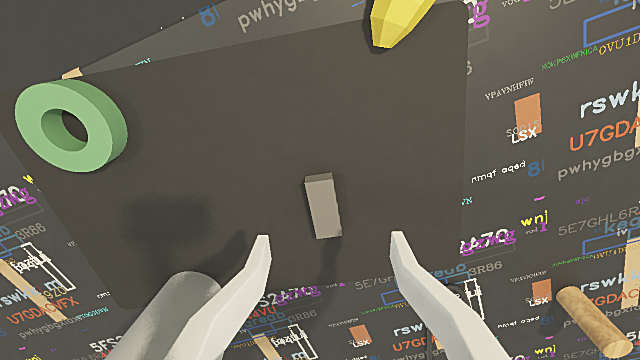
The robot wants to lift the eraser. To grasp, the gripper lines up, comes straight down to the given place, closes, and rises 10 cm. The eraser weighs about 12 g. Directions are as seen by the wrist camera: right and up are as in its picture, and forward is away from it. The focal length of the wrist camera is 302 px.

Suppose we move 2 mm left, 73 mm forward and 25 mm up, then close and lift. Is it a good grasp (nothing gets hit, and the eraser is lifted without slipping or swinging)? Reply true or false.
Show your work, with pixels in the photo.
Open fingertips: [281, 198] and [367, 195]
Their height above the table: 7 mm
Way in: clear.
The fingers overlap it by 6 mm from their tips.
Width at the pads: 23 mm
Once gripped, the pads press on it head-on.
Weight: about 12 g
Center of mass: [324, 206], 10 mm horizontally from the middle of where it's gripped
The pads can hold that.
Answer: true

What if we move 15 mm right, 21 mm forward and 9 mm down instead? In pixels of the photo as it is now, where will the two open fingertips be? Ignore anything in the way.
[298, 254] and [406, 252]

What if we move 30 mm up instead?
[269, 197] and [390, 194]
